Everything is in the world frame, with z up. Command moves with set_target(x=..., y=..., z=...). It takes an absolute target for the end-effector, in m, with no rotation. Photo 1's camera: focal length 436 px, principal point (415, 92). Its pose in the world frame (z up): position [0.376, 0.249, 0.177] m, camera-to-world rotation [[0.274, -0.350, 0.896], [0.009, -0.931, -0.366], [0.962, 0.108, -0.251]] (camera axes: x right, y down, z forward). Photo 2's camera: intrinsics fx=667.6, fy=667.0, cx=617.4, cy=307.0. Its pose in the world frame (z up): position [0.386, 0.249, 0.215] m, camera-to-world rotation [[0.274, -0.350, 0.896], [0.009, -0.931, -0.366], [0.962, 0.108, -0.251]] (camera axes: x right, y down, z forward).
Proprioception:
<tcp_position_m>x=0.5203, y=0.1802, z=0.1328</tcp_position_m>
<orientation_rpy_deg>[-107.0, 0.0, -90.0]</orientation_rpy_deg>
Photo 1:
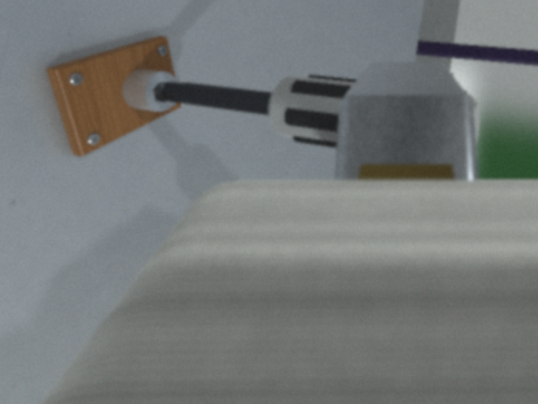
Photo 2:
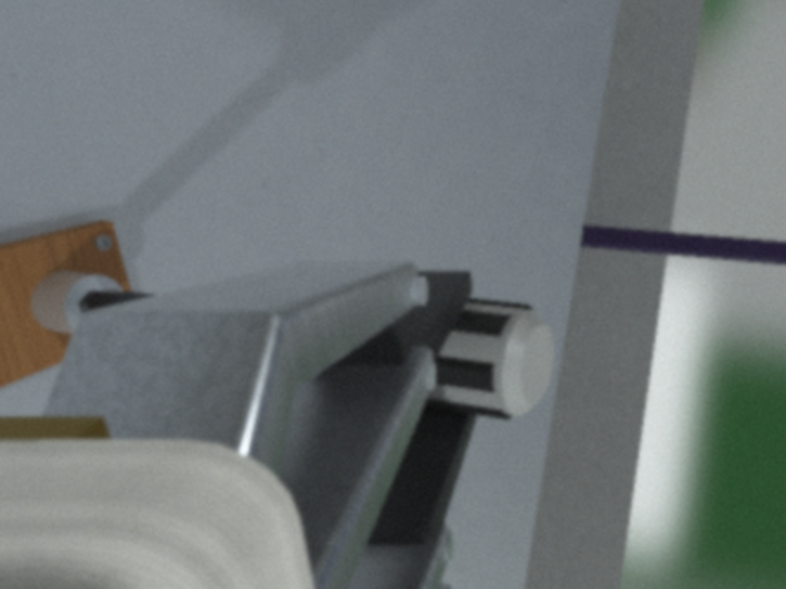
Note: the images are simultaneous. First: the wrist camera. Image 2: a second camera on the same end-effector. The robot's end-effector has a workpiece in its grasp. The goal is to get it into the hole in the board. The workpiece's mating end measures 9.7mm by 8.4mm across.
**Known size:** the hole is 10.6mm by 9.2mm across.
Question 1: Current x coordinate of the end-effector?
0.5203 m
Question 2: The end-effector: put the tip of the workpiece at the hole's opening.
set_target(x=0.5226, y=0.1782, z=0.1266)
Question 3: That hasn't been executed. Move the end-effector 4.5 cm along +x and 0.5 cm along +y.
set_target(x=0.5653, y=0.1852, z=0.1328)
